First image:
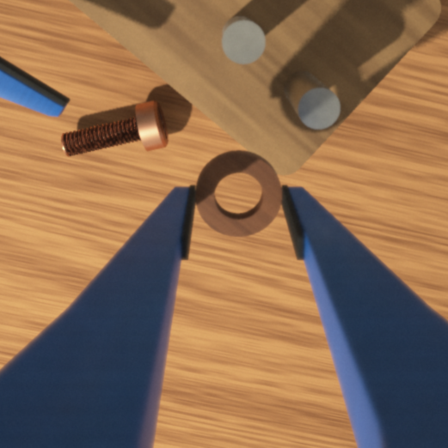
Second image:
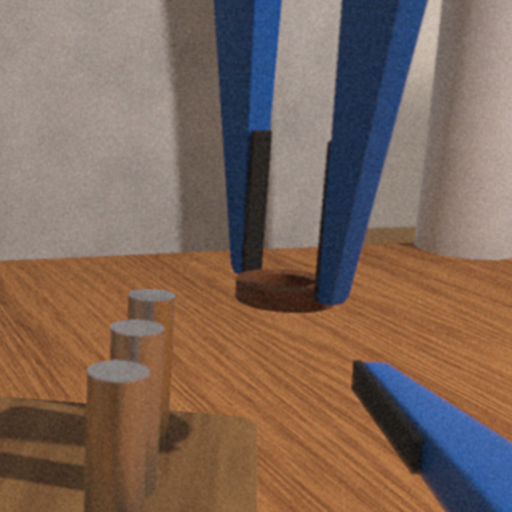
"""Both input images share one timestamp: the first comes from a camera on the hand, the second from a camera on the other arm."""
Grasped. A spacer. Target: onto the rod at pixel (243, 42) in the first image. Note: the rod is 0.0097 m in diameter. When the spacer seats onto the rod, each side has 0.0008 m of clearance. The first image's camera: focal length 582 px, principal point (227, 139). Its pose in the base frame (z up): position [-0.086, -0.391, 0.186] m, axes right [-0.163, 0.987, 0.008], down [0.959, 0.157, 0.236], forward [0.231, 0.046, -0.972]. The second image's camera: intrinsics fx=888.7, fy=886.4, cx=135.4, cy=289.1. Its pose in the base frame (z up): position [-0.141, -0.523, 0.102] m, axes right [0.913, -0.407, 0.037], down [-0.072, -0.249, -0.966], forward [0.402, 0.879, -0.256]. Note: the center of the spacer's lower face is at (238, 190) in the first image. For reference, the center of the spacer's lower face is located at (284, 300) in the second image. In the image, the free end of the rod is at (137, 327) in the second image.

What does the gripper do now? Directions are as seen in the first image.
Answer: Move the spacer 1.1 mm right and 34.4 mm up in the image. Then push it straight on.
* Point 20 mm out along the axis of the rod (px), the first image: (247, 50)
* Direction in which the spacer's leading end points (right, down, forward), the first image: [-0.03, -0.23, 0.97]
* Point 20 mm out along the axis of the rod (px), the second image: (141, 217)
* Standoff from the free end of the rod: 1.2 mm
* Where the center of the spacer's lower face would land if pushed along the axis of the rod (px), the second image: (284, 306)
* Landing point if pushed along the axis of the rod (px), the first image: (237, 189)
